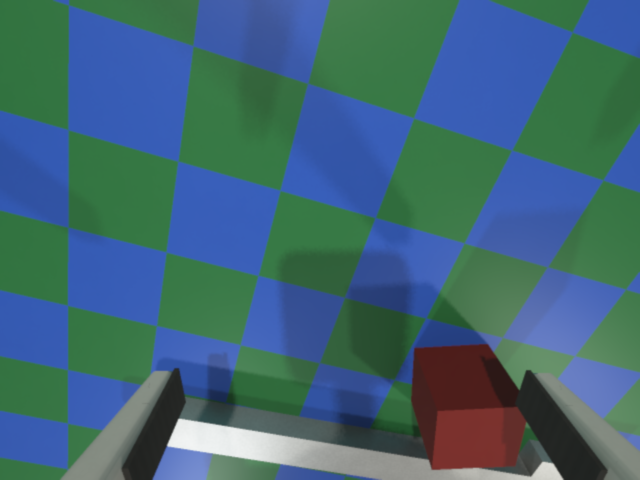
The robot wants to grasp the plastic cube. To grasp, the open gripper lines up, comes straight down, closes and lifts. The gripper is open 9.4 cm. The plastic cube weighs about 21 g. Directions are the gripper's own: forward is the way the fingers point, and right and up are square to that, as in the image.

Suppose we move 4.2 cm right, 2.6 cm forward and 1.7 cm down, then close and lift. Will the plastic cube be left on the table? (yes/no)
no

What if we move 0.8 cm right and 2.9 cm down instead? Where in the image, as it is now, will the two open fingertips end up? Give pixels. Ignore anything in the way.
(222, 454) and (521, 455)

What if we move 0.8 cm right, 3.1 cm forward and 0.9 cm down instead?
(239, 337) and (491, 339)
